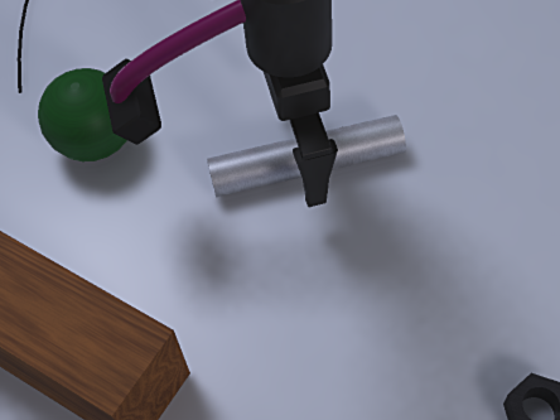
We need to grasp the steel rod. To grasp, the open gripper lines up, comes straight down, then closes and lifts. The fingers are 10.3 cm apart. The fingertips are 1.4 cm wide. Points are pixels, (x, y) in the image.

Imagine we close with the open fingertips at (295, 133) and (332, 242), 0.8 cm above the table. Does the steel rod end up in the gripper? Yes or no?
Yes
